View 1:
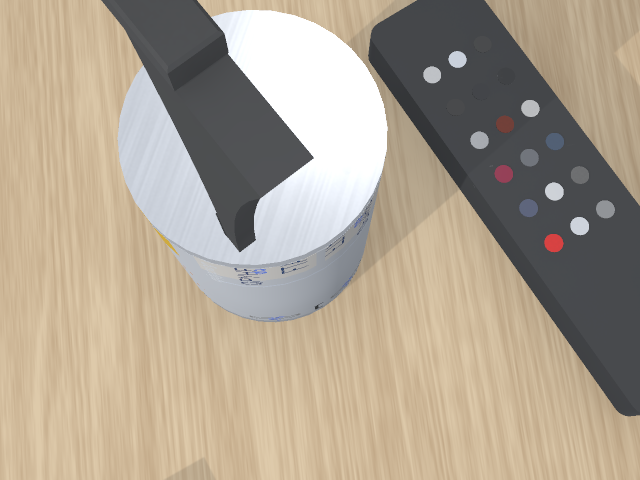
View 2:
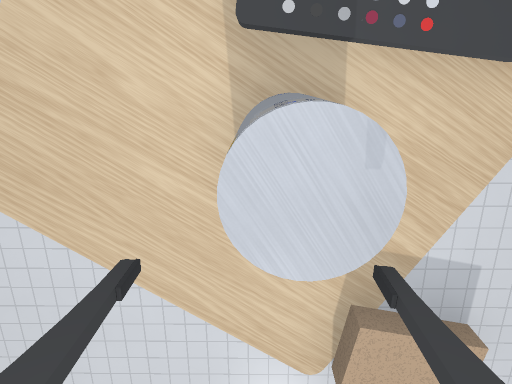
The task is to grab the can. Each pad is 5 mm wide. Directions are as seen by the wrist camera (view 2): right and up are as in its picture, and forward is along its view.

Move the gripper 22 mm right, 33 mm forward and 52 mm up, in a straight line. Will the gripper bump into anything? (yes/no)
yes

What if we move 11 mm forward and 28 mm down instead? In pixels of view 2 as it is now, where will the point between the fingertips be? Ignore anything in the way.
[256, 331]

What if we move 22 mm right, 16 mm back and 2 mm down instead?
[325, 285]

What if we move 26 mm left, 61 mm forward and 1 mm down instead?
[207, 244]

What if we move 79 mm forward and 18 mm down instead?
[256, 269]
